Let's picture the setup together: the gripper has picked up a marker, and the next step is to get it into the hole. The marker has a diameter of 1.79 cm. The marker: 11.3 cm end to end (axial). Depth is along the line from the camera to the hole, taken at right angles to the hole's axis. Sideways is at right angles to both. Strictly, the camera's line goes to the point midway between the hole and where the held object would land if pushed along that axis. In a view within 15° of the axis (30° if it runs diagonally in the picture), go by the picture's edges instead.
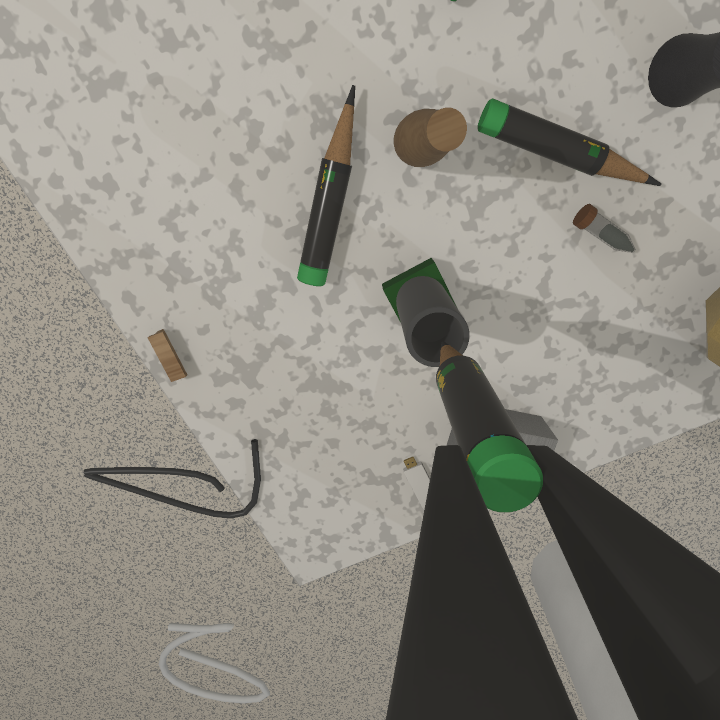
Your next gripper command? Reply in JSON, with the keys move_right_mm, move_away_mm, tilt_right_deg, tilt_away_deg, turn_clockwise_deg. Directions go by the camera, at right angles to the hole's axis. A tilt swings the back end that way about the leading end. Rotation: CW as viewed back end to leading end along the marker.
{"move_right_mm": -1.3, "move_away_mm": 2.0, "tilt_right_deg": 0, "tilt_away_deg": 0, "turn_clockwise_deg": 0}
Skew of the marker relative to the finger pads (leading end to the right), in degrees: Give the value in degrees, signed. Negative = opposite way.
0
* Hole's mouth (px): [437, 337]
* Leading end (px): [443, 343]
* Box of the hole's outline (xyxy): [411, 312, 464, 362]
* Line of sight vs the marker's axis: 21°
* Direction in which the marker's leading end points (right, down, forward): [0.00, -0.36, 0.93]
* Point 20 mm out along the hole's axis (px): [443, 351]
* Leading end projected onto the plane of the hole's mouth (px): [438, 333]
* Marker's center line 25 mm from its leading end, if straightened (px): [452, 362]
